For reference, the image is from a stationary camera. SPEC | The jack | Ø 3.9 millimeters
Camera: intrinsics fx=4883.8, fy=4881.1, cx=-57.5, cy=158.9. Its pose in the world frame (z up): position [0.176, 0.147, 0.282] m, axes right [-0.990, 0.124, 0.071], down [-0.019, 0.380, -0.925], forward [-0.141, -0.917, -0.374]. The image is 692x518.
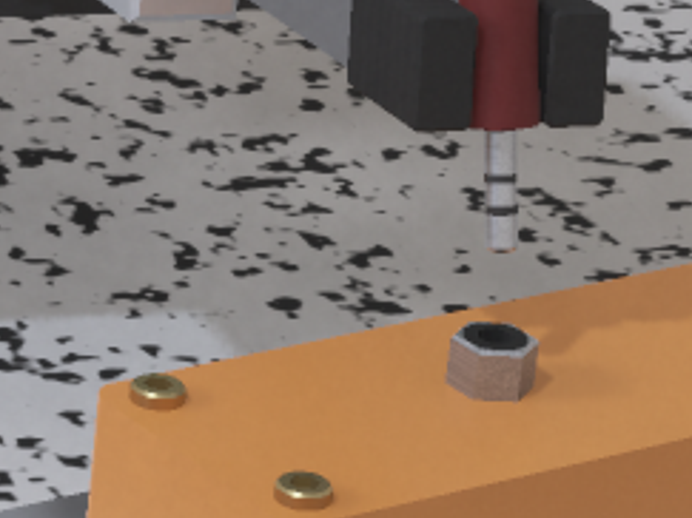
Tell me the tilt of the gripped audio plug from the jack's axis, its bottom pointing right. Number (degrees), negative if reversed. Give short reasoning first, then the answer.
Bottom at (502, 251)
20 mm back along its center line: (499, 70)
If it were straight, that would be at (523, 81)
The difference has a component of 25.4 px left
At about 9.25 px/mm, that's 25.4 / 9.25 = 2.7 mm
Its top leans asin(2.7 / 20) = 8° that way, so its bottom points right
Answer: 8
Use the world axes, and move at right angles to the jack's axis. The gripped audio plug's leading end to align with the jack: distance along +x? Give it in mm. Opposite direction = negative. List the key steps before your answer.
Move right ≈ 0.4 mm, along [-0.96, 0.27, 0.00]
Move farther from the camera ≈ -1.6 mm, along [-0.27, -0.96, 0.00]
x: 0.4 × -0.96 + -1.6 × -0.27 = 0.0 mm
Answer: 0.0
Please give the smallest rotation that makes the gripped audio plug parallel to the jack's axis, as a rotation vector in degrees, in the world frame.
[-15, -4, 0]
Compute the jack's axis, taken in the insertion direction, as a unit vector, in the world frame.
[0.00, 0.00, -1.00]
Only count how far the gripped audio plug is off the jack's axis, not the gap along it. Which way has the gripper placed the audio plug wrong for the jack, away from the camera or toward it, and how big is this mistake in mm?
Away from the camera, 1.6 mm.
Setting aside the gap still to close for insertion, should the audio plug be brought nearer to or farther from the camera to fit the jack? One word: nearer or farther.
nearer
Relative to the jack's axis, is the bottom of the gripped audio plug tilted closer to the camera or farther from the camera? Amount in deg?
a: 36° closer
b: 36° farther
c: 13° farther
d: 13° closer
d
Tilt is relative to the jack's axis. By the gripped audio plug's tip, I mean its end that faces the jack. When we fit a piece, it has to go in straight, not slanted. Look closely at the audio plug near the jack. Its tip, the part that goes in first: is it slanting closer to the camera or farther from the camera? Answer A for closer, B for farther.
A
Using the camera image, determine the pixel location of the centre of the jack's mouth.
(495, 336)
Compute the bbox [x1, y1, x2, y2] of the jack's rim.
[477, 329, 513, 344]
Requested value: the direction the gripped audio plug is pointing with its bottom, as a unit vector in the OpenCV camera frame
[0.03, 0.99, 0.14]
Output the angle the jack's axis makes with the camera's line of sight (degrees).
67
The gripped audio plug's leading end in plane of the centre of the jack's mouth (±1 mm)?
No
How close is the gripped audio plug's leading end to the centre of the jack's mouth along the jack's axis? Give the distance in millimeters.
9.5 mm
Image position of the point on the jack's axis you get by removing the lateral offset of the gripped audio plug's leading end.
(505, 257)
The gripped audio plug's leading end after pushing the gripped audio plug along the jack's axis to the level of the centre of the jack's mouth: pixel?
(492, 330)
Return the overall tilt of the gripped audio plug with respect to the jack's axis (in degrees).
15
